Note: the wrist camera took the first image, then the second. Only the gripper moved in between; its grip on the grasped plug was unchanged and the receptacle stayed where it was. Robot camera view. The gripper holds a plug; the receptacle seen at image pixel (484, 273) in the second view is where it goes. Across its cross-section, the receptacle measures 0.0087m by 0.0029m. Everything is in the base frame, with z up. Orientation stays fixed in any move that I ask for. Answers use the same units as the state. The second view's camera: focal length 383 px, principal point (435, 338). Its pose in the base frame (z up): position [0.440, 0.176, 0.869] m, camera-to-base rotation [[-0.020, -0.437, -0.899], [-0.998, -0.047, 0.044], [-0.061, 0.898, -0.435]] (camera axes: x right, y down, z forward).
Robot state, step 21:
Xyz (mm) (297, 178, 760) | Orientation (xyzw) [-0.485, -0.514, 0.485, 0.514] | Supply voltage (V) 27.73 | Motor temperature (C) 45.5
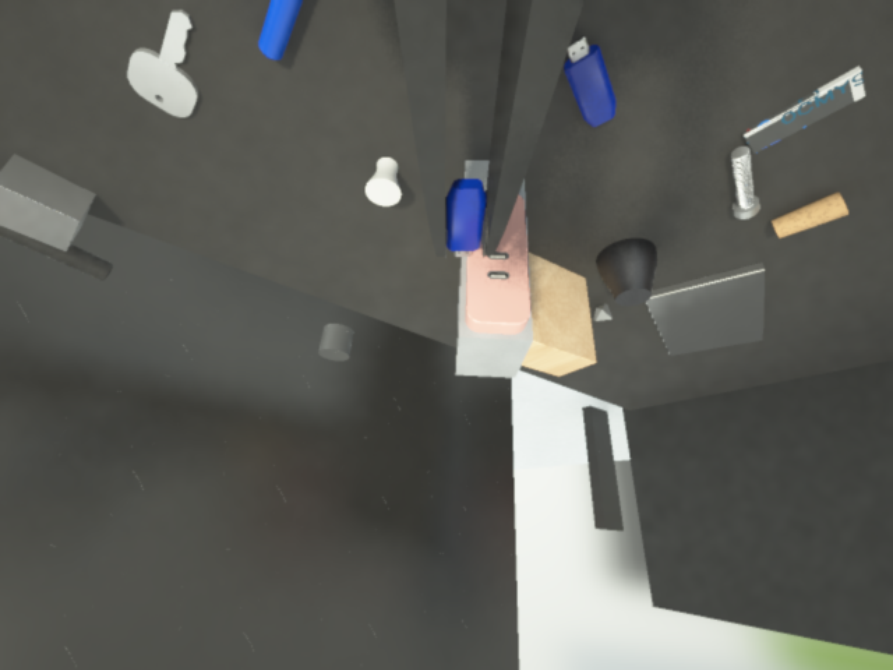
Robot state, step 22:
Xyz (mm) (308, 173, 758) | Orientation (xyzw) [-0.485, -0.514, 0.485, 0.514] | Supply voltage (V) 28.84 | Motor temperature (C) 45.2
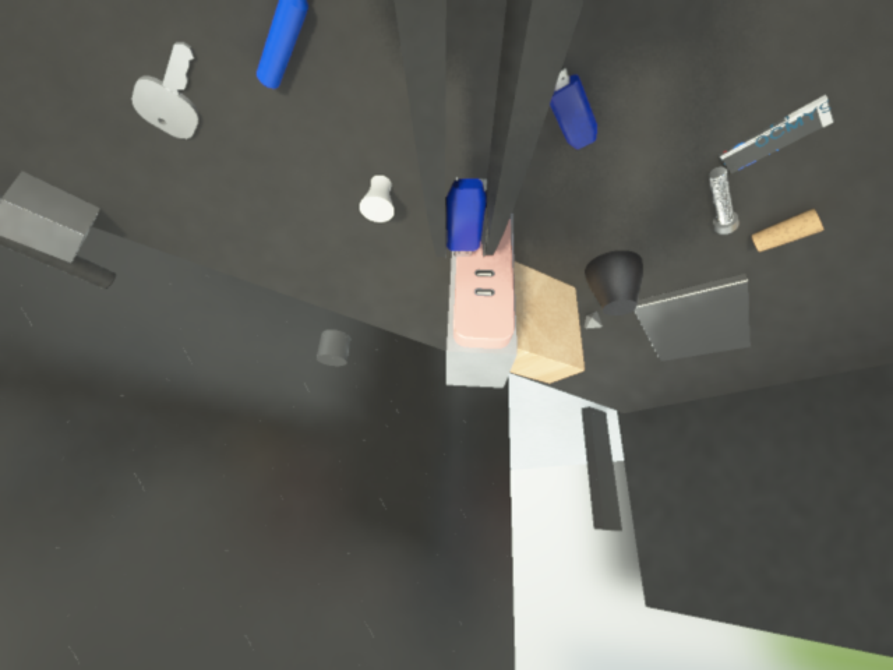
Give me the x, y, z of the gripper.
(308, 173, 758)

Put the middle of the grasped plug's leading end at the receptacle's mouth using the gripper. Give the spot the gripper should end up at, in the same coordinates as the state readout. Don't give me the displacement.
(296, 162, 759)

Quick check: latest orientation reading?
[-0.485, -0.514, 0.485, 0.514]
